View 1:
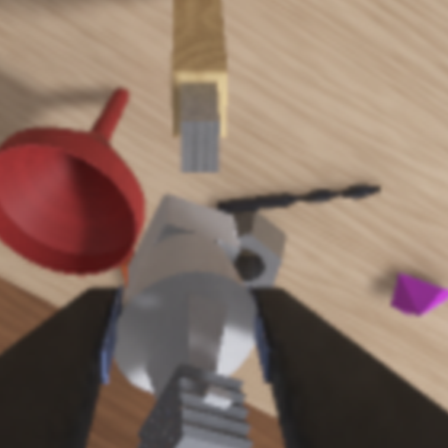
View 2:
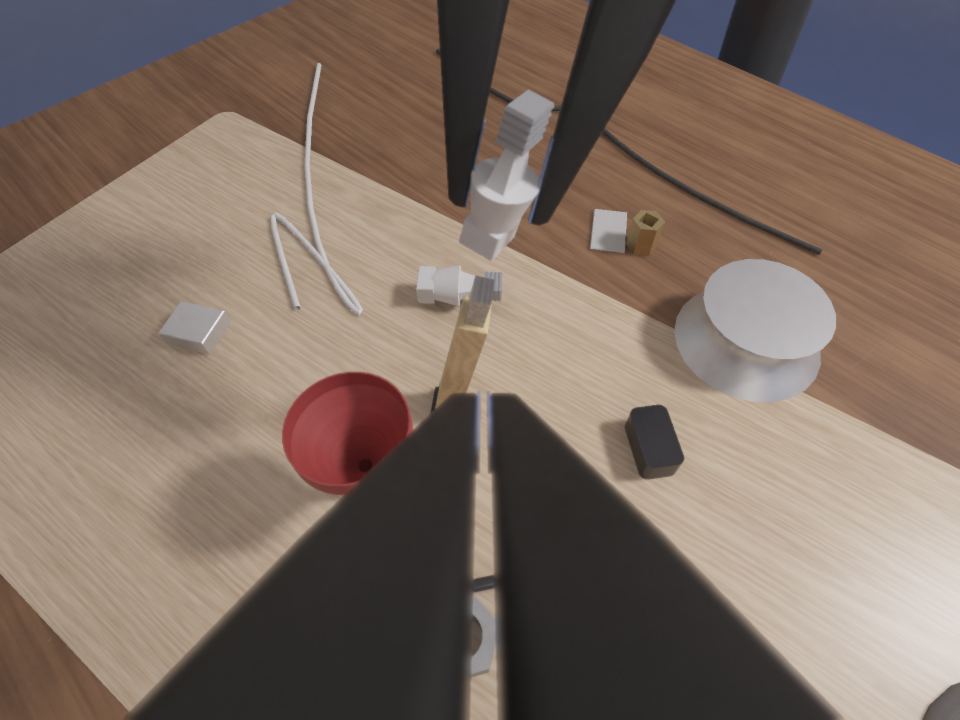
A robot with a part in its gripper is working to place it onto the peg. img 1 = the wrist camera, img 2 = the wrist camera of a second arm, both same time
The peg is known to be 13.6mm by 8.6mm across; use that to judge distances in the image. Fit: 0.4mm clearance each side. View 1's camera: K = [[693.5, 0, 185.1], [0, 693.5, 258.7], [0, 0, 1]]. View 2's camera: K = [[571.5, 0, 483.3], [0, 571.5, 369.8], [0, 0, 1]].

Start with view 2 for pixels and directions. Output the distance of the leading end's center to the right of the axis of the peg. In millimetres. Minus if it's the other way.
-4

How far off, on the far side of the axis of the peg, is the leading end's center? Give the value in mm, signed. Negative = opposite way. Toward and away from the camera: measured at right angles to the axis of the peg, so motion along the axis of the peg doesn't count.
-2

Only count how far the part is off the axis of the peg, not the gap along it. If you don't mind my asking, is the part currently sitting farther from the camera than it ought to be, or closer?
closer

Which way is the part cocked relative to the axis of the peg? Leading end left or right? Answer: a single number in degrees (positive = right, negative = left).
-2

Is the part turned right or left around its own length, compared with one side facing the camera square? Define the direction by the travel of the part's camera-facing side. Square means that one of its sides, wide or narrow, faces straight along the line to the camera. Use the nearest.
left

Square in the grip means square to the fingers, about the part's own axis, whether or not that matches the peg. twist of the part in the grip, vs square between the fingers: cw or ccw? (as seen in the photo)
cw

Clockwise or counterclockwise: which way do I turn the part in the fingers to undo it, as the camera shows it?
counterclockwise

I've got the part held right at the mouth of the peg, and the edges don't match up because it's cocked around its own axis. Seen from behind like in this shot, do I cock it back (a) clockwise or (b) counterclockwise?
b

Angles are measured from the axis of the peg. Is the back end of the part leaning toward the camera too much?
No
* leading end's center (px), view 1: (179, 243)
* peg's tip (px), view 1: (200, 148)
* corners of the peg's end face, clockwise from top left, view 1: (181, 122), (220, 122), (218, 172), (181, 172)
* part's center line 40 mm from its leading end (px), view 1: (188, 401)
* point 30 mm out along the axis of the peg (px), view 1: (202, 237)
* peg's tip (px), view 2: (483, 289)
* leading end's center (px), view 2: (486, 239)
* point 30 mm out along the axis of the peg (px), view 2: (498, 239)
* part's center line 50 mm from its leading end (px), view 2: (527, 114)
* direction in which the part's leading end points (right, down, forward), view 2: [-0.25, 0.59, 0.77]
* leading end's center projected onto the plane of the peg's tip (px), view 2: (472, 289)
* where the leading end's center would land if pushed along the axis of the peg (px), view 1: (180, 153)
